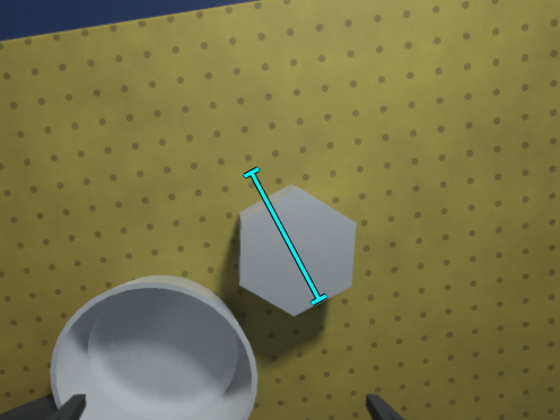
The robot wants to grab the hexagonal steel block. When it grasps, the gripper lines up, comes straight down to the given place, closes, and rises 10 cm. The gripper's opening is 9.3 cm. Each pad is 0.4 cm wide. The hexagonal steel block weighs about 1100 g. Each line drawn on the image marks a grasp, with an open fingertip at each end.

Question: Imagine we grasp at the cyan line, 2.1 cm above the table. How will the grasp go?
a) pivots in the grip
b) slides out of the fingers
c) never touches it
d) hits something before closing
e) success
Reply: e
